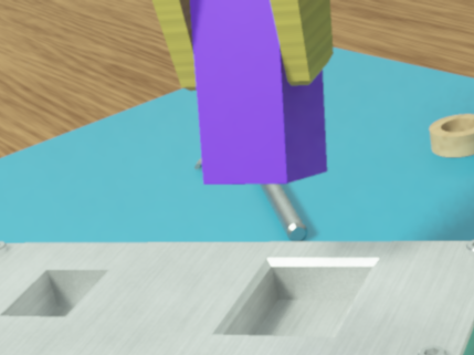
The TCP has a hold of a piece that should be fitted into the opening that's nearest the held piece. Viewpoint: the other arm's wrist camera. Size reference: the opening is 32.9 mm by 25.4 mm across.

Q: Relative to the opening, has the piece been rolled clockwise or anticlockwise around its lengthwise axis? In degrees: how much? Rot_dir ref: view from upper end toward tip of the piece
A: anticlockwise, 1 deg
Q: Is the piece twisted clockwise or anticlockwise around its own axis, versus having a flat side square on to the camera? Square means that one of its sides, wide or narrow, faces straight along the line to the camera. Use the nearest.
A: clockwise
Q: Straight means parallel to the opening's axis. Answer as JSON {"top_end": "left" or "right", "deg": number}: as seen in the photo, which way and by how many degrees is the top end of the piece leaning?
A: {"top_end": "right", "deg": 8}
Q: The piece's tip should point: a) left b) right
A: b
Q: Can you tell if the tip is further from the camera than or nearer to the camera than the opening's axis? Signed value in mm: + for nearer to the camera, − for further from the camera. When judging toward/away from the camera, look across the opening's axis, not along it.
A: -8
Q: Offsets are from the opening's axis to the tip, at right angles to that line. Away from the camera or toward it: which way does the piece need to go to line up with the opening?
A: toward
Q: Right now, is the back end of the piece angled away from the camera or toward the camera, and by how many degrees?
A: Away from the camera, 17 degrees
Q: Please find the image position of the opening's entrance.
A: (298, 294)
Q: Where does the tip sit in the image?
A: (267, 178)
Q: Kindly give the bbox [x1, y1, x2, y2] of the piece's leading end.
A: [203, 172, 327, 184]
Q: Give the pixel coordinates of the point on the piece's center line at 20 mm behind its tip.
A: (262, 83)
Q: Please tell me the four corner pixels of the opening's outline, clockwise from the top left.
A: (270, 260), (372, 260), (330, 333), (219, 331)
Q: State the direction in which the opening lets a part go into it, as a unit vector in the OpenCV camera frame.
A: [0.15, 0.83, 0.54]
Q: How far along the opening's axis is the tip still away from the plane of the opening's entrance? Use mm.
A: 25 mm
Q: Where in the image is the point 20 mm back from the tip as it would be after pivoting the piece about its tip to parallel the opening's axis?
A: (250, 89)
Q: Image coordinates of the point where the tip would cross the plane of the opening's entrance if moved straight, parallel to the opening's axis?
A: (287, 281)
